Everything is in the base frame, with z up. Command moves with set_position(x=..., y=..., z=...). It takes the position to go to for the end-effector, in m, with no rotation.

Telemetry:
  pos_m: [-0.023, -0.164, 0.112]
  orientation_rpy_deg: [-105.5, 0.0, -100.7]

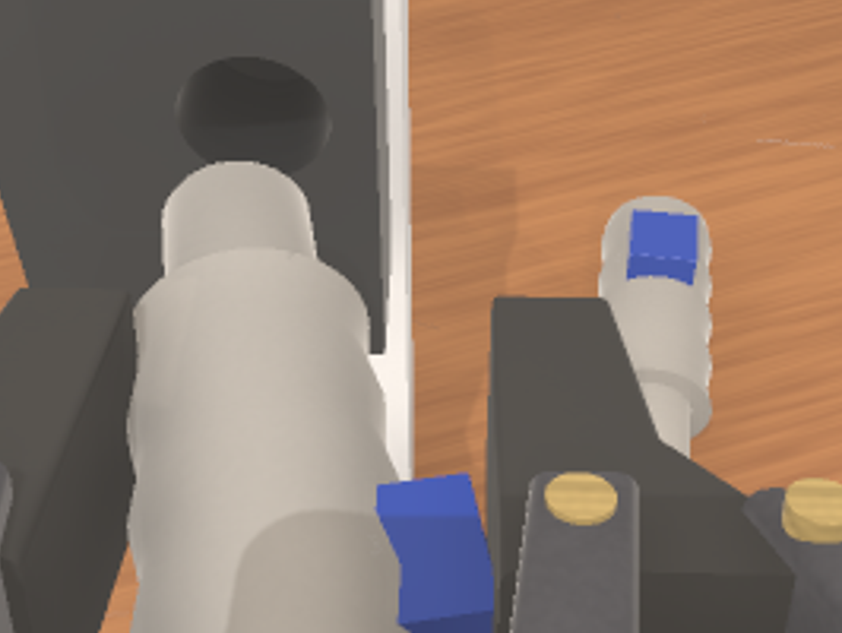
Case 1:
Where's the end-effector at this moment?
[-0.023, -0.164, 0.112]
